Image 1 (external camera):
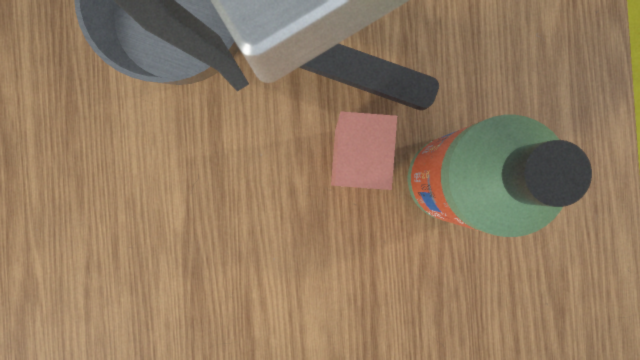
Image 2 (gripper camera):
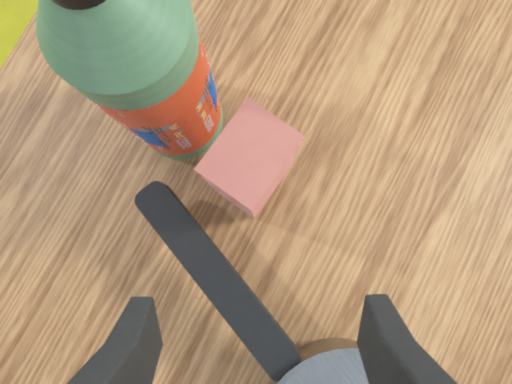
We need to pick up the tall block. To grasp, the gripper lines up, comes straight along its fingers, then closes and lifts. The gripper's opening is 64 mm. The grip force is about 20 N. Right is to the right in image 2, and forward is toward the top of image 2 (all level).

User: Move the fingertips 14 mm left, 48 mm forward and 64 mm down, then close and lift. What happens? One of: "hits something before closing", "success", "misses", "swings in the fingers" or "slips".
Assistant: slips

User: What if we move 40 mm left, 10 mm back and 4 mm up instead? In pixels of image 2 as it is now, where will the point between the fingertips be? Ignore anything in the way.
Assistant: [126, 359]

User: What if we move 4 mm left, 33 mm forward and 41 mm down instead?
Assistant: [249, 220]

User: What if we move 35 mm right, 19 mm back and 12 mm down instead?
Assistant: [360, 369]
